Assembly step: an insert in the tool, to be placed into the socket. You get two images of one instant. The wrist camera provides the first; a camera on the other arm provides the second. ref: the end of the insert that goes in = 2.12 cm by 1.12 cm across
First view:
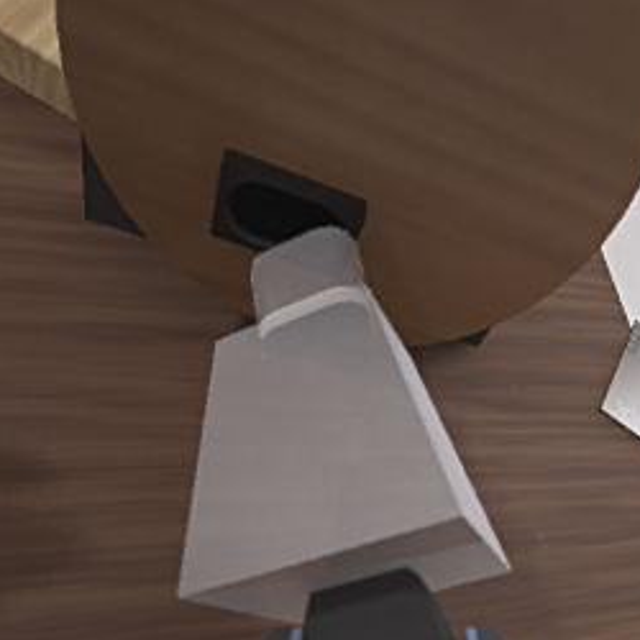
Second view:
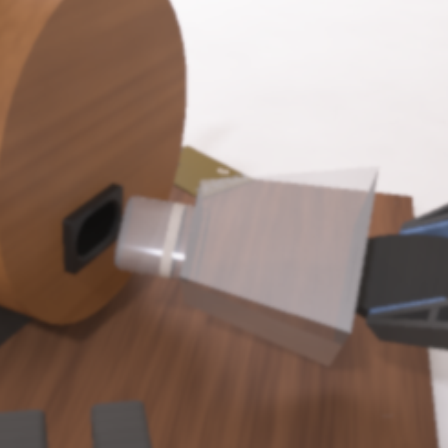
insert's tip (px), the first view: x=302, y=258
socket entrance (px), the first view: x=286, y=224
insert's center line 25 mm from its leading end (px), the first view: x=325, y=377
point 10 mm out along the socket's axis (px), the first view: x=280, y=264
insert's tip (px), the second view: x=124, y=231
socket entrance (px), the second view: x=99, y=229
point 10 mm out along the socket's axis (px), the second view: x=130, y=238
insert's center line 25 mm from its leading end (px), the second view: x=211, y=247
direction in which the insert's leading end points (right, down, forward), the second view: [-0.97, -0.19, 0.13]
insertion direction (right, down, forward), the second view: [-0.87, -0.30, 0.39]
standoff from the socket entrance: 6 mm
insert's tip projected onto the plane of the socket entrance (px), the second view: x=106, y=226
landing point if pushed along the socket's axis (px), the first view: x=305, y=236

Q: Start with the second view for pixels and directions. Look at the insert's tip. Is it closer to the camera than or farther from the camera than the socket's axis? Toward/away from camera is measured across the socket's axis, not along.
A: farther

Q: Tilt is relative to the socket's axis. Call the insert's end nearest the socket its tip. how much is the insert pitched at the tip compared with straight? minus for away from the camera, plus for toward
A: +15.8°

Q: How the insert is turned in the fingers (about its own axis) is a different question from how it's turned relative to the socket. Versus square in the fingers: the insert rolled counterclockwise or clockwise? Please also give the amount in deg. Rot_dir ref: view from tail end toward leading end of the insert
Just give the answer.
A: 19.3° counterclockwise

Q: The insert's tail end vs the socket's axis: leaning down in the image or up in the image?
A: up

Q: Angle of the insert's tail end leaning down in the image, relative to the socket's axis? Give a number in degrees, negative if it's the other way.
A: -6.2

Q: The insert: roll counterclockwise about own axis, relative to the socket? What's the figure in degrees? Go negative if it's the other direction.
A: 40.4

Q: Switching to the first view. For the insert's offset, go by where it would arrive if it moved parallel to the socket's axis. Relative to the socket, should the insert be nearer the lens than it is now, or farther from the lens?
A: Nearer

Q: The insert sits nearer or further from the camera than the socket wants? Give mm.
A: Further, 1 mm.
